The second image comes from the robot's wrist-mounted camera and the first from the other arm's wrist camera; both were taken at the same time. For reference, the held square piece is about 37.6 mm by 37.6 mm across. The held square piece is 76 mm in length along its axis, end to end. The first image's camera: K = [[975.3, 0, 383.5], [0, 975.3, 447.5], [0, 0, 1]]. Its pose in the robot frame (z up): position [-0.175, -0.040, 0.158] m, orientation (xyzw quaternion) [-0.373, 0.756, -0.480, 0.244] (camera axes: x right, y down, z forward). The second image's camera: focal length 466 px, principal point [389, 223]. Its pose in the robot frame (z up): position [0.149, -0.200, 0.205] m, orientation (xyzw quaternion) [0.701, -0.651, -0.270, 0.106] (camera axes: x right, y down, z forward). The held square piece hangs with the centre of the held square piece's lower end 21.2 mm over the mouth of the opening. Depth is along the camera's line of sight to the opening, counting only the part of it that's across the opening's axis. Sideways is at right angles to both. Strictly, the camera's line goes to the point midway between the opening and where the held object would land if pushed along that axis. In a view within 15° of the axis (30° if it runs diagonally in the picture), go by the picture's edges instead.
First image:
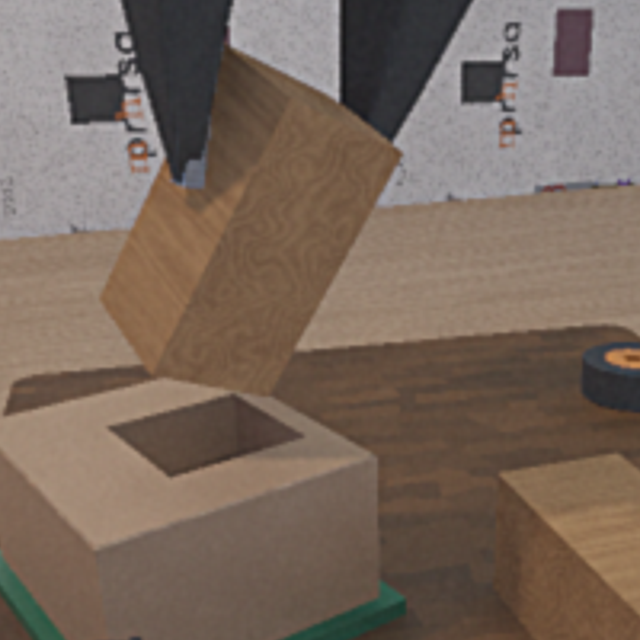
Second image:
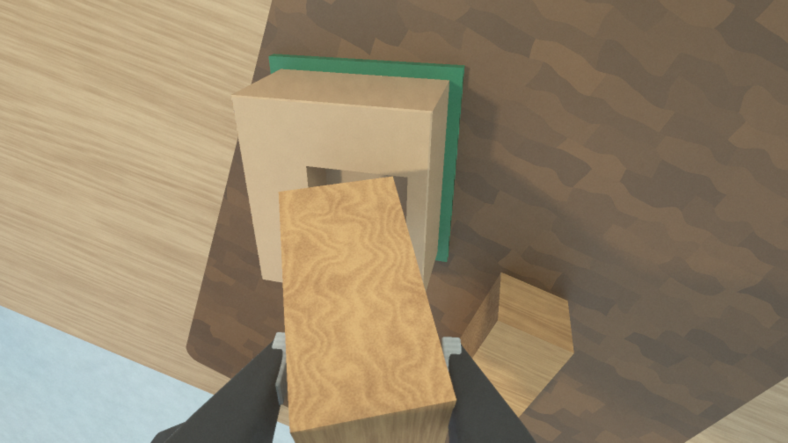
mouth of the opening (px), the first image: [204, 431]
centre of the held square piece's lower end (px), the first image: [183, 349]
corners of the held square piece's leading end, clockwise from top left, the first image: [98, 299], [210, 326], [267, 397], [151, 375]
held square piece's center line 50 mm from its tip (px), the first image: [265, 188]
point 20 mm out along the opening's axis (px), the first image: [198, 363]
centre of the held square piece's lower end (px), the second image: [341, 221]
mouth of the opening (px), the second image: [357, 217]
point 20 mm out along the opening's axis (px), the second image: [341, 243]
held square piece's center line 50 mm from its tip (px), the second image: [361, 349]
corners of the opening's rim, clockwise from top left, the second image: [306, 166], [407, 177], [405, 265], [314, 251]
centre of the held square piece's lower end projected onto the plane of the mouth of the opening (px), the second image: [358, 195]
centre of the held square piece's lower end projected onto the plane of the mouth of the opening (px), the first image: [191, 419]
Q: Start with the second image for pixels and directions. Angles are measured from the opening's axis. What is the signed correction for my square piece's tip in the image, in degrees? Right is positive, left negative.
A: 30.2°
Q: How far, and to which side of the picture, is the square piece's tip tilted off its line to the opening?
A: 30.2° to the left
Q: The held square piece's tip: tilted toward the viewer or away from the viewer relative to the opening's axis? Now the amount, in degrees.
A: toward, 3.8°
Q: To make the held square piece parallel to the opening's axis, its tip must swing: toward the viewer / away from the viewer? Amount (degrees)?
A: away, 3.8°
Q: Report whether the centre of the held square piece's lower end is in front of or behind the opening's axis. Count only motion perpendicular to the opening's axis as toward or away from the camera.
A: in front
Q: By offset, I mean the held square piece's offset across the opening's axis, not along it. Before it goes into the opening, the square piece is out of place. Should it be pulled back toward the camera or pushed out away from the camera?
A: Pushed out
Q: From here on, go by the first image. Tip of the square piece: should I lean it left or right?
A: Right.
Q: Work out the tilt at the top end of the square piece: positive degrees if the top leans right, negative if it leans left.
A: +29.8°
